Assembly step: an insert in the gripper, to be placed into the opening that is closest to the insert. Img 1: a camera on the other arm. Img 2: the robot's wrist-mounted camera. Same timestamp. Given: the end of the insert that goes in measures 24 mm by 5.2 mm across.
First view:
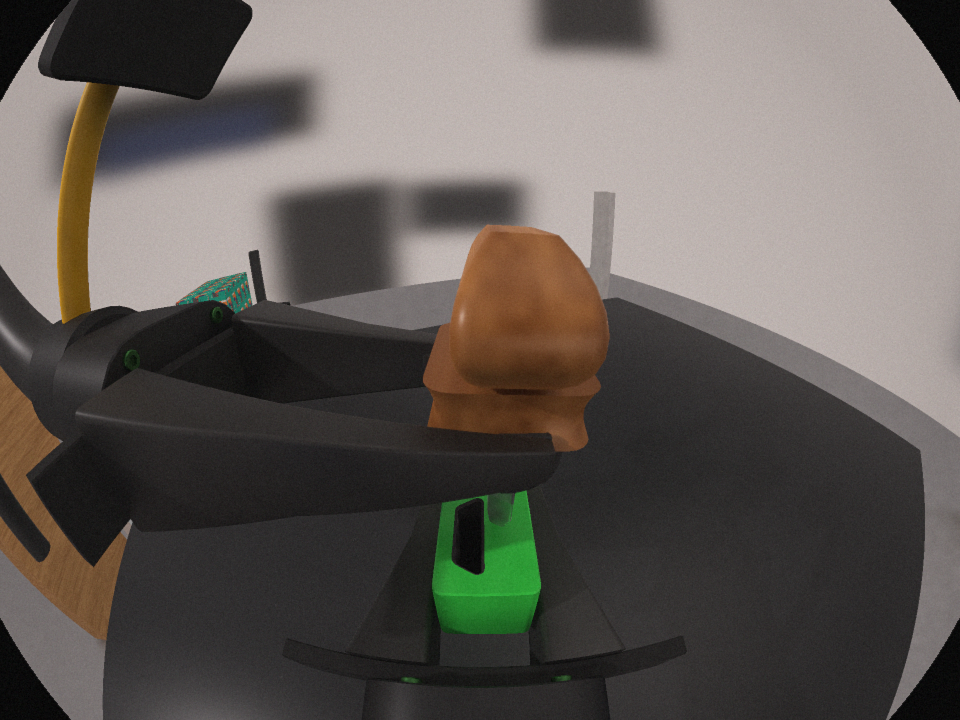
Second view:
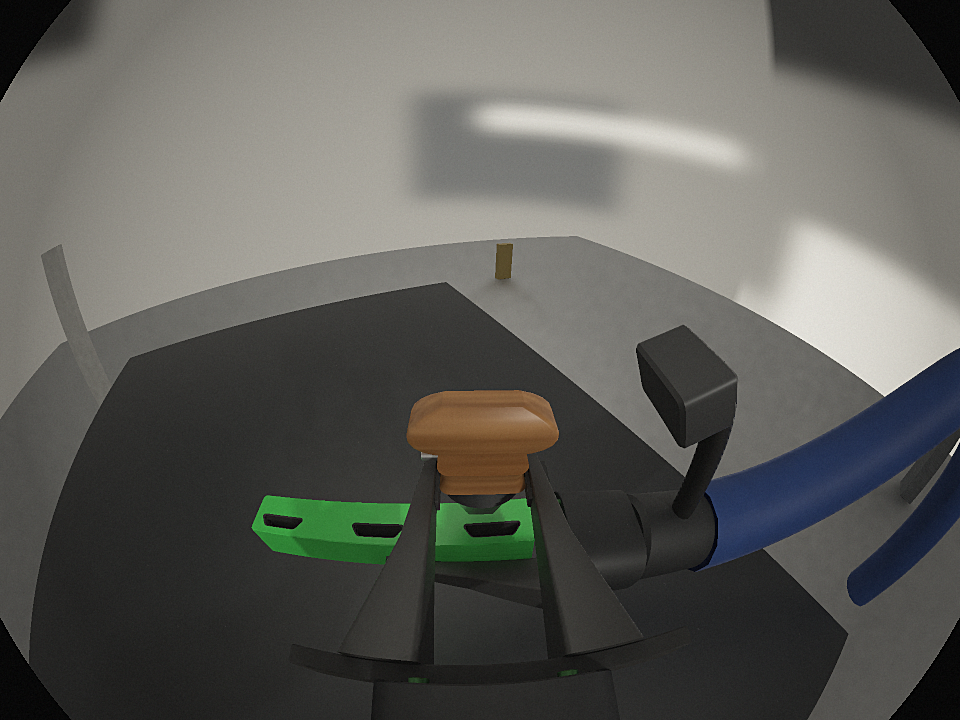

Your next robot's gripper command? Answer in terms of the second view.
Tilt the insert's back end 3.8 degrees to the left, pivoting on its leading end. Move the insert 4.7 mm to the right and 6.9 mm toward the viewer. Then guide it straight in.
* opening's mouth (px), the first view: (468, 532)
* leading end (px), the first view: (495, 504)
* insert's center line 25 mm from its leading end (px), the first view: (502, 428)
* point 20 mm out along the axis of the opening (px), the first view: (467, 476)
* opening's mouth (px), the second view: (492, 529)
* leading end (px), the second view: (480, 511)
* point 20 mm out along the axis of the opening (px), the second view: (491, 506)
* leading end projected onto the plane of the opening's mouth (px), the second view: (481, 517)
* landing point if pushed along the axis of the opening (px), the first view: (494, 519)
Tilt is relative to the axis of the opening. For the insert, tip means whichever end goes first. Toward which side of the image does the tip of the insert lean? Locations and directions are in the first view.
Left
